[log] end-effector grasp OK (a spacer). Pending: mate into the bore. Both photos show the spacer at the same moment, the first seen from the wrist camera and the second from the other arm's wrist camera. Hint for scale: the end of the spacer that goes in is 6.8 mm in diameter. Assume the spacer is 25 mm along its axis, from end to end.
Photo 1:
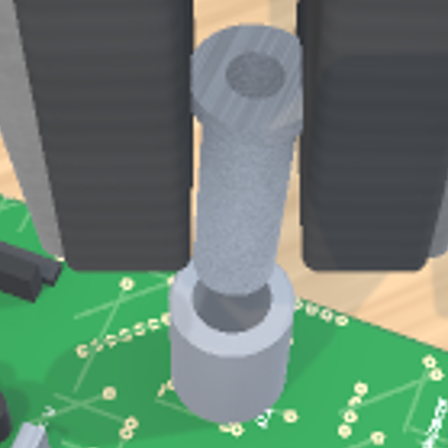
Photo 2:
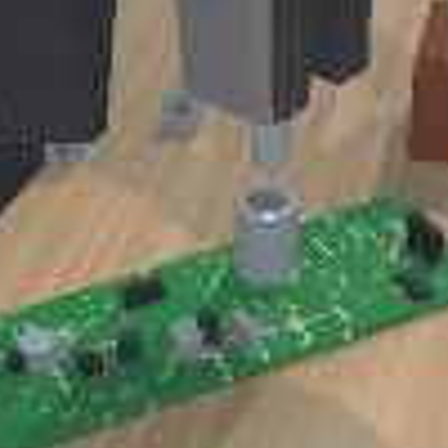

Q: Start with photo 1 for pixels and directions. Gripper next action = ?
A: Tilt the spacer's top 2.0 deg left, pivoting on its bottom. Move the spacer 1 mm to the far side. Then push it straight in.
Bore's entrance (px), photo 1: (231, 297)
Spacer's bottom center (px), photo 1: (234, 259)
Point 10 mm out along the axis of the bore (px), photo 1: (234, 239)
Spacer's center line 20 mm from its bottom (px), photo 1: (250, 117)
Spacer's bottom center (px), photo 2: (270, 163)
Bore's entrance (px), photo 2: (266, 200)
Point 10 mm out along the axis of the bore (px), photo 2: (266, 152)
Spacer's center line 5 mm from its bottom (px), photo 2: (271, 139)
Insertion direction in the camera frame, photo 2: [-0.01, 0.80, 0.59]
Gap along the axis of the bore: 8 mm
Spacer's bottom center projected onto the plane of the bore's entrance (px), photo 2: (270, 201)
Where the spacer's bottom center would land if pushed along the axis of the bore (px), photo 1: (232, 305)
